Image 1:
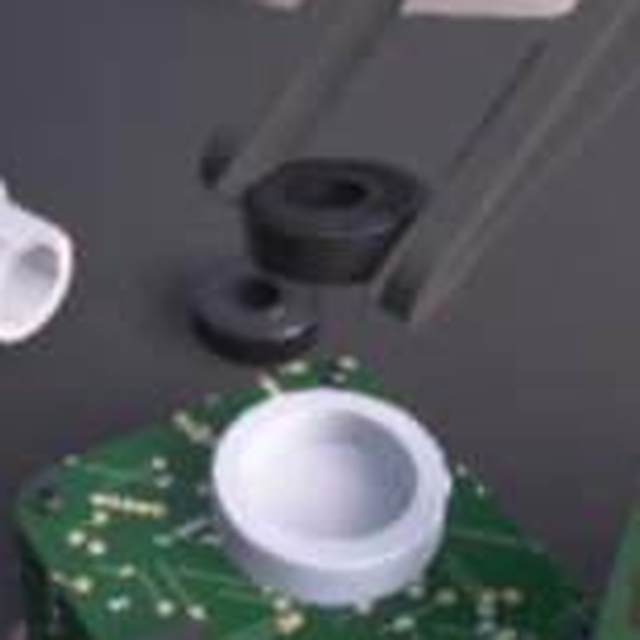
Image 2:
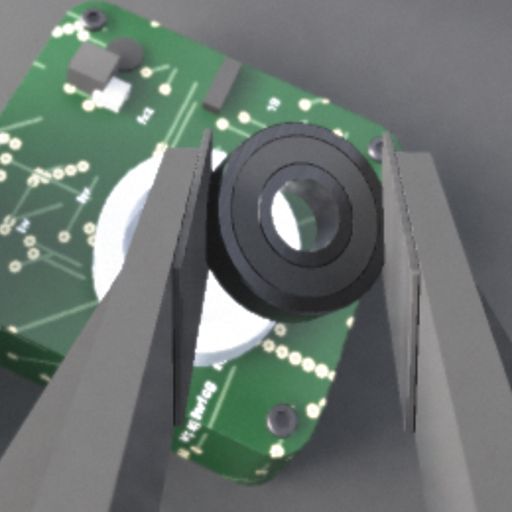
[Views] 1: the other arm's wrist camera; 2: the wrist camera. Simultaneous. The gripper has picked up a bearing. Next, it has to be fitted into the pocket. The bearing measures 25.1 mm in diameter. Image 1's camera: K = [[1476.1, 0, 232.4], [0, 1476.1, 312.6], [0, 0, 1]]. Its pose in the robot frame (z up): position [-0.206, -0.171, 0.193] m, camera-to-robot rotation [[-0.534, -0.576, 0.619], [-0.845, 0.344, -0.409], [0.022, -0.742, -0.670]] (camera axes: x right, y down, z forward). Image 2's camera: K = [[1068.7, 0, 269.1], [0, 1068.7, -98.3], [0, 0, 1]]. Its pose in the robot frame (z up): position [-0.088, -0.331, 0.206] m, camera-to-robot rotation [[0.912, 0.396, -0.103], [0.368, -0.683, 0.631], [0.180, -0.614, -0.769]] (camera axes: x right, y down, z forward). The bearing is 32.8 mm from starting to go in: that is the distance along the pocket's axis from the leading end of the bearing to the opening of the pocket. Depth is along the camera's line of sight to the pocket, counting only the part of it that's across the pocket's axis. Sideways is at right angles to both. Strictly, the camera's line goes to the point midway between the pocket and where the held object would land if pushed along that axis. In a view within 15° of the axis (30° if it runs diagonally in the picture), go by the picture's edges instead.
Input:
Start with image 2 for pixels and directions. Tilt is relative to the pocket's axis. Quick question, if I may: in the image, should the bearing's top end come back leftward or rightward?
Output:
It should come back 13° leftward.

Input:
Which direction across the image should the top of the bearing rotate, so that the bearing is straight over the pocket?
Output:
Left

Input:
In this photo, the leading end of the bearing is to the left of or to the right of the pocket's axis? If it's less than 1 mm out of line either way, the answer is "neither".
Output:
Right

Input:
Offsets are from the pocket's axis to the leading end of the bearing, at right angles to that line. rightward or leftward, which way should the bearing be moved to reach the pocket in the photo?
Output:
leftward

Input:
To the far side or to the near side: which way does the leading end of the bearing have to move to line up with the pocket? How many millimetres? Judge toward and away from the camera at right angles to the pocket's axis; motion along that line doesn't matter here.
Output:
Far side, 6 mm

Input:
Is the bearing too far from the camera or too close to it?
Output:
Too close to the camera, by 6 mm.

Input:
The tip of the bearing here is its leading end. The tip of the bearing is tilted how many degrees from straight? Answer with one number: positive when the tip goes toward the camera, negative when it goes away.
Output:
-4°

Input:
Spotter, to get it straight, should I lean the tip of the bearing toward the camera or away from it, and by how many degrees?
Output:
Toward the camera, 4°
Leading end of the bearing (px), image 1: (335, 243)
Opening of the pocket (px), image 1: (330, 472)
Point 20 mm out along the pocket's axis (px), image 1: (339, 373)
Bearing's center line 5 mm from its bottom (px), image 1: (334, 209)
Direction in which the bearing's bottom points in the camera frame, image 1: [0.05, 0.88, 0.48]
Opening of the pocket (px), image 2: (200, 243)
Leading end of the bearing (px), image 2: (284, 226)
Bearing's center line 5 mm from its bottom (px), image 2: (298, 218)
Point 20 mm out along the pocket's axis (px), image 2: (217, 195)
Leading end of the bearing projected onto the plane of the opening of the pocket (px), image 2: (246, 304)
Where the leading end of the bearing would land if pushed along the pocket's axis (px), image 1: (320, 411)

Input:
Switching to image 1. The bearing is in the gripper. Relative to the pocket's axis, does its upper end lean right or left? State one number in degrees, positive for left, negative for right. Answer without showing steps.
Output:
5

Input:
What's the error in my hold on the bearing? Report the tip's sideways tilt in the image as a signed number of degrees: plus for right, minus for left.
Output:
5°

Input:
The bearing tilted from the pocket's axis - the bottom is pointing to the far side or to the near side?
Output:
Near side

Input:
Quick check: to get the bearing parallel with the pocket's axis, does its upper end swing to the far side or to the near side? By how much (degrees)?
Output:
Near side, 13°
